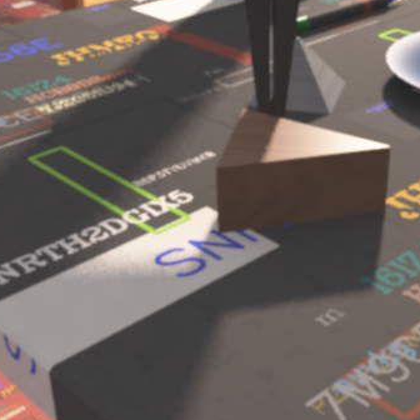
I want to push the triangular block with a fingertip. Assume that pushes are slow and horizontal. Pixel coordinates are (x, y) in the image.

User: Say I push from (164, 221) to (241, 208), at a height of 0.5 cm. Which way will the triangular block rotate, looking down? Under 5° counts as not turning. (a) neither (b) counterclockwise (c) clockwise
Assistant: b
